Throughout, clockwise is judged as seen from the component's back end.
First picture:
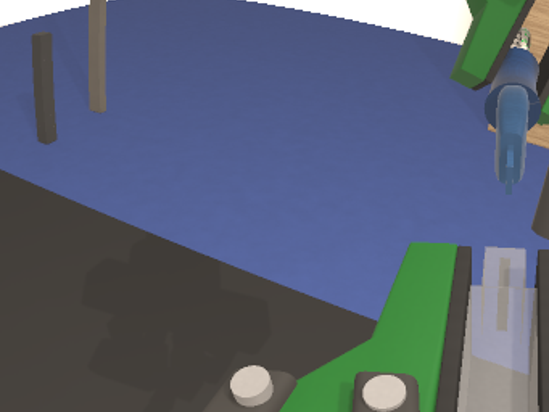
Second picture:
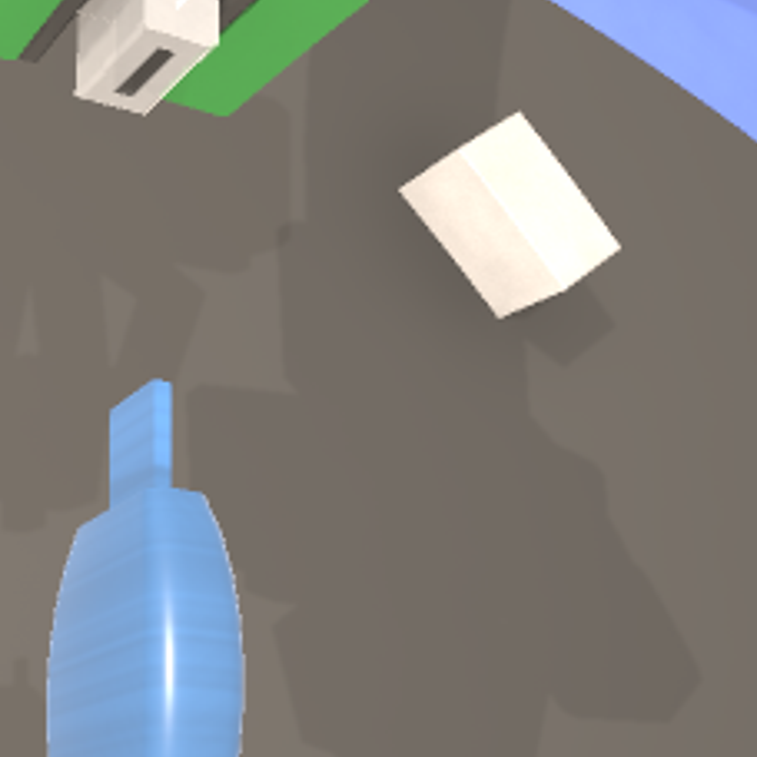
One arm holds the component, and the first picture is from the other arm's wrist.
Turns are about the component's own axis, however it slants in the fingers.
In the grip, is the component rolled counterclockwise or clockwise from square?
clockwise
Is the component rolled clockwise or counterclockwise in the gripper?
clockwise
